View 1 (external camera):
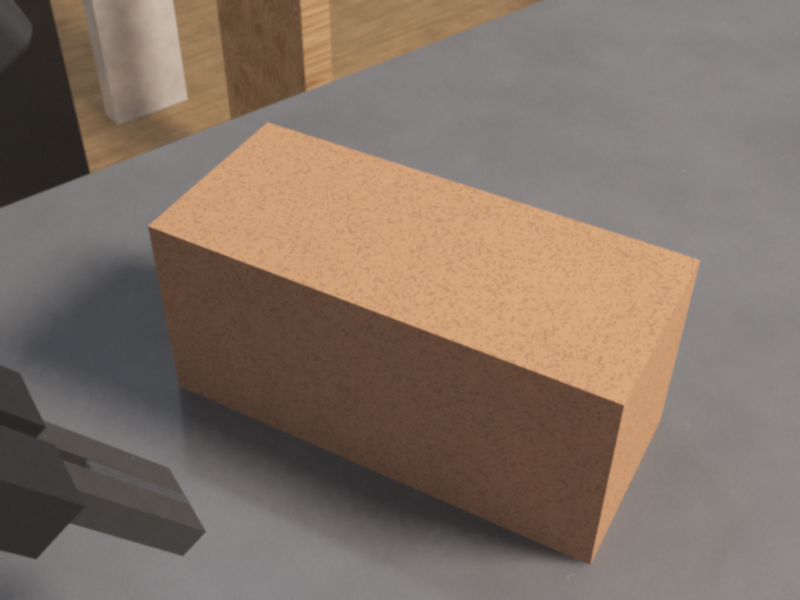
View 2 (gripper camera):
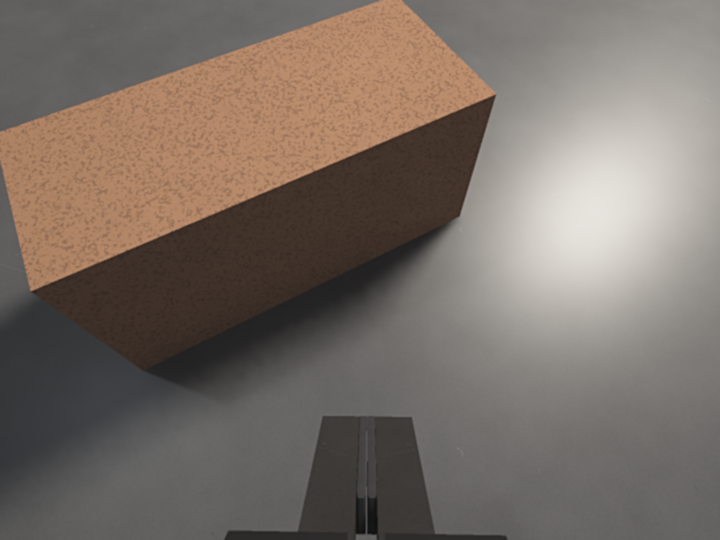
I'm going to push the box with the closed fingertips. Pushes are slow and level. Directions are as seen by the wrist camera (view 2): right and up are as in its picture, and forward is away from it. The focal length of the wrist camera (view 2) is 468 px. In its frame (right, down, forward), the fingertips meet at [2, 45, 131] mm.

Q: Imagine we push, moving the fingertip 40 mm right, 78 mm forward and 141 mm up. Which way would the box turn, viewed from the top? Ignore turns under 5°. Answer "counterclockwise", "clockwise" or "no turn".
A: counterclockwise
